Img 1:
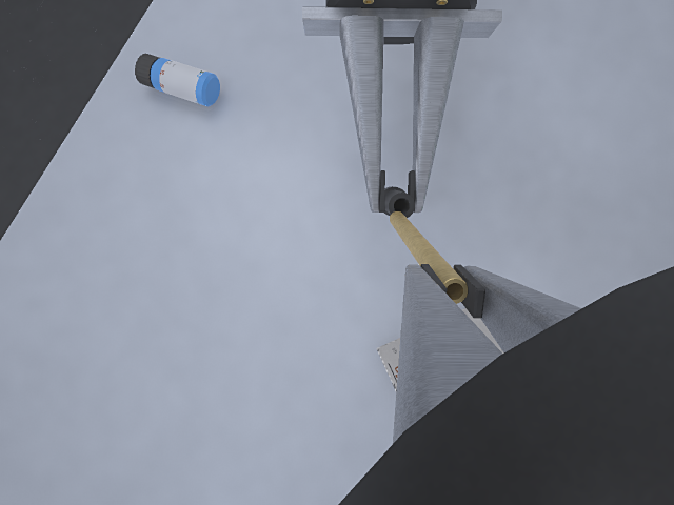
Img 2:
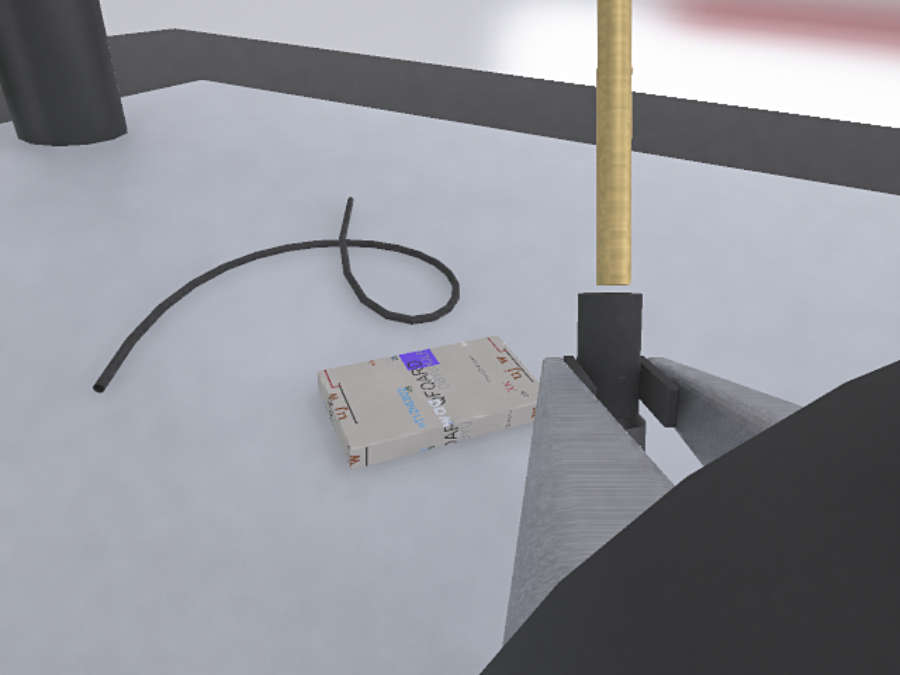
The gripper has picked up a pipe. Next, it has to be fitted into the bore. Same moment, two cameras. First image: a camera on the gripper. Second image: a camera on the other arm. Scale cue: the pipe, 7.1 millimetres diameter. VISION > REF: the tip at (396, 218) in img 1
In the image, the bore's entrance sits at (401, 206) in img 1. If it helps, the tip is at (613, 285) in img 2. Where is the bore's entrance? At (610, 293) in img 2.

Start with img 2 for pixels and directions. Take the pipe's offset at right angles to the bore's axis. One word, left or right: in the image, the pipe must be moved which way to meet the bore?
left
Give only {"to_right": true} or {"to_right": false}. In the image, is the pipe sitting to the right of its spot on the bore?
{"to_right": true}
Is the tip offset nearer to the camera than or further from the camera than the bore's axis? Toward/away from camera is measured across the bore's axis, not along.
Further
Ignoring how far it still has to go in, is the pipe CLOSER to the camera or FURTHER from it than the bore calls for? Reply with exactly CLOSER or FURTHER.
FURTHER
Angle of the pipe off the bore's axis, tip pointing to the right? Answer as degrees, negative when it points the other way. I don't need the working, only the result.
+1
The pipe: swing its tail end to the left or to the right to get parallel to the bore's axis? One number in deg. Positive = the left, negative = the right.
-1
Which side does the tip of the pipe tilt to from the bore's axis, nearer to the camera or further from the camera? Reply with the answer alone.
Nearer
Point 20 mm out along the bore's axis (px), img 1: (408, 210)
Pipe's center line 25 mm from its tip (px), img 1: (405, 229)
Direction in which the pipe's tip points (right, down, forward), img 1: [-0.02, -0.26, 0.97]
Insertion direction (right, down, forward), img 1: [-0.01, -0.19, 0.98]
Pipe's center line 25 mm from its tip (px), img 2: (613, 165)
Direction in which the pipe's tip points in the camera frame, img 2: [0.01, 1.00, 0.05]
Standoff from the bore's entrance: 2 mm
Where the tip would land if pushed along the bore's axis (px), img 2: (613, 292)
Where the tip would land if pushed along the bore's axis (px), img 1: (396, 218)
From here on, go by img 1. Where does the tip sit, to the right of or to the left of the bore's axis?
Left
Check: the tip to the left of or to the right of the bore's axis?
Left
